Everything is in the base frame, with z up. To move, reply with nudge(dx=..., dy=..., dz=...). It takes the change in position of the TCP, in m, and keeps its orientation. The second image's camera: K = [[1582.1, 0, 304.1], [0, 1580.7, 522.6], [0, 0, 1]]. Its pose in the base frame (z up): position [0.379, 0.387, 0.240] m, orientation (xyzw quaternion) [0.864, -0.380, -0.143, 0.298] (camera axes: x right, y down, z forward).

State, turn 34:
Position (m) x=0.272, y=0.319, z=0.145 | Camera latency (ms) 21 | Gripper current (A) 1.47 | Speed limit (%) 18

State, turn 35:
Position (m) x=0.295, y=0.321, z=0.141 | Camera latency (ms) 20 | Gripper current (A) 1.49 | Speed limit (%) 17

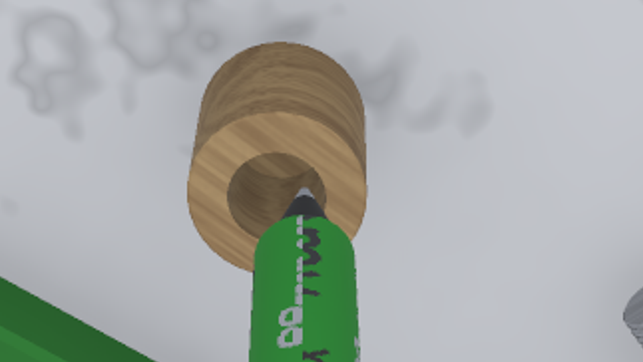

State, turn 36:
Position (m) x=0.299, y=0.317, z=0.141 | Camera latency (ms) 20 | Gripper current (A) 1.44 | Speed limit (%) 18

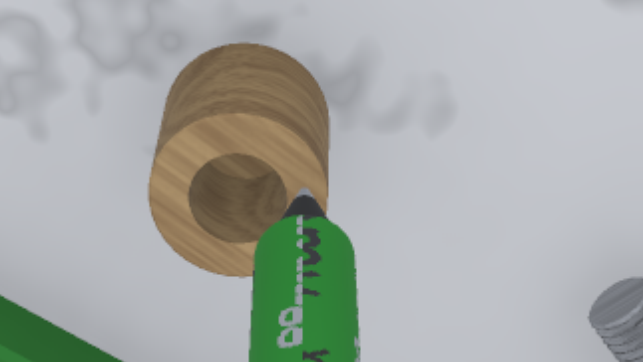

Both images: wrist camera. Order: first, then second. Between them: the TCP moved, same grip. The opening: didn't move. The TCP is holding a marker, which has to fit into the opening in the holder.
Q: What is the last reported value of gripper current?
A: 1.44 A

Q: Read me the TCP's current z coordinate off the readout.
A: 0.141
